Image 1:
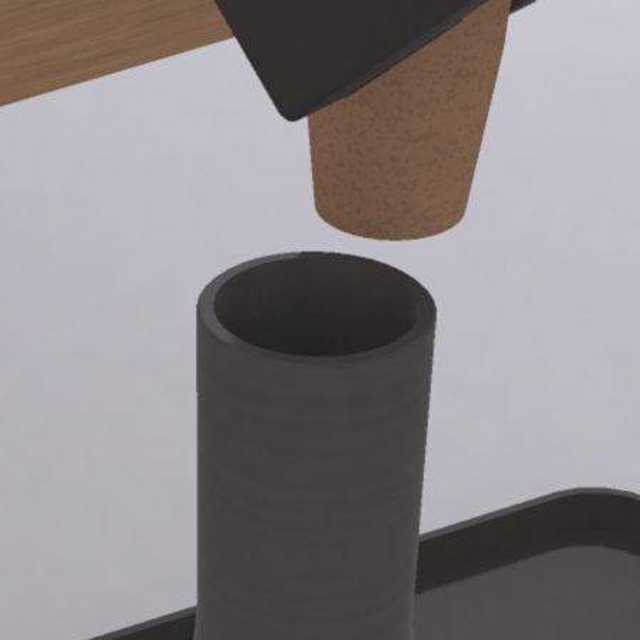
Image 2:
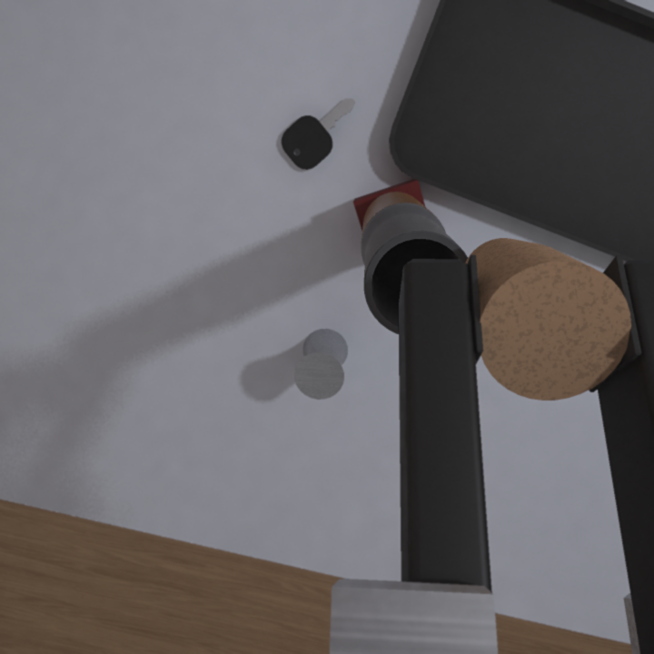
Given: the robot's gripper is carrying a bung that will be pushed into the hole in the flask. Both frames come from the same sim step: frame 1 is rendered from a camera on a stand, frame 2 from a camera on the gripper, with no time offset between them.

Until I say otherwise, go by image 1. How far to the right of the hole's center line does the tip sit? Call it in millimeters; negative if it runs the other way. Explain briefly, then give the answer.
Tip at (389, 204), hole at (315, 304)
Gap along the axis ≈ 4.8 mm
Pushed straight in, it lands at (387, 238)
Its miss has a component of 68.7 px right
Scale that way ≈ 8.08 px/mm
Offset = 68.7 / 8.08 = 8.5 mm
Answer: 8.5
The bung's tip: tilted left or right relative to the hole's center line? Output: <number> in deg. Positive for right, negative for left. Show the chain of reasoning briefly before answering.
Tip at (389, 204)
10 mm back along its center line: (394, 134)
If it were straight, that would be at (393, 133)
The difference has a component of 0.8 px right
At about 8.17 px/mm, that's 0.8 / 8.17 = 0.1 mm
Its back end leans asin(0.1 / 10) = 1° that way, so its tip points left
Answer: -1
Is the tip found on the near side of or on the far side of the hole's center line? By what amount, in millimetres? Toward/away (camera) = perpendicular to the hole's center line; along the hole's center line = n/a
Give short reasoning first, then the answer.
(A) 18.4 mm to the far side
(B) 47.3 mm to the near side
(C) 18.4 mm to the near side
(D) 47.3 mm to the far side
Image 1: tip at (389, 204), hole at (315, 304)
Image 2: tip at (500, 275), hole at (418, 286)
Let g be the gap along the axis, d the offset away from image 1's camera, and s the offset to the right in image 1
s ≈ 8.5 mm
In image 1 it looks 13.1 mm out along the axis: 0.87 g + 0.49 d - 0.01 s = 13.1
In image 2 it looks 19.8 mm across the axis (right is positive): 0.97 d + 0.23 s = 19.8
Solving: g = 4.8 mm, d = 18.4 mm
Answer: A
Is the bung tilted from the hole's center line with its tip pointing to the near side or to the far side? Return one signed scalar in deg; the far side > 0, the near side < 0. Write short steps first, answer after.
If it were straight, the bung would be seen about 64° from end-on
It's seen about 62° from end-on
Its back end leans 64 - 62 = 2° to the near side, so its tip points to the far side
Answer: 2
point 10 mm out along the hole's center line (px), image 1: (317, 231)
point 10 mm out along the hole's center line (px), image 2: (422, 294)
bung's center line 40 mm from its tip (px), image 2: (544, 324)
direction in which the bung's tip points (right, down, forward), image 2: [0.09, -0.31, 0.95]
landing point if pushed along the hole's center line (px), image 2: (496, 272)
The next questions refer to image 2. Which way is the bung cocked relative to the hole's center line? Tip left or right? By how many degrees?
right, 1°
